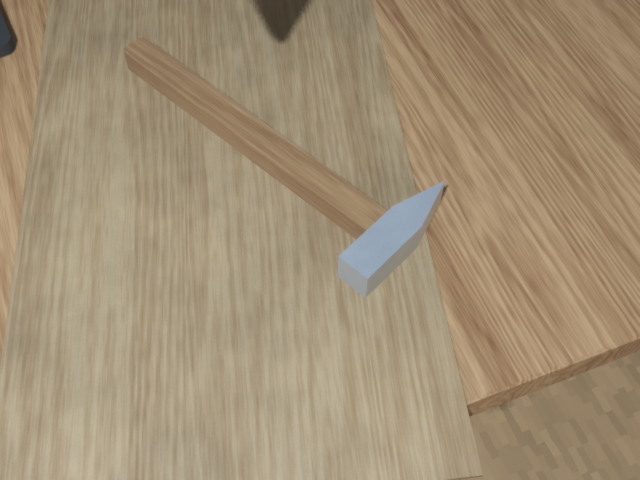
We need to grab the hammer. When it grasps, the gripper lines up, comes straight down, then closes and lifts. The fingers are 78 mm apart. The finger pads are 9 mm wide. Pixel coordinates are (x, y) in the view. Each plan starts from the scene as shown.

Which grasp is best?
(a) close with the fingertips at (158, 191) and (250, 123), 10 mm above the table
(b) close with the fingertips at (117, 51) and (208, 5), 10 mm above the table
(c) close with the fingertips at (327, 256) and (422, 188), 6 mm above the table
(c)
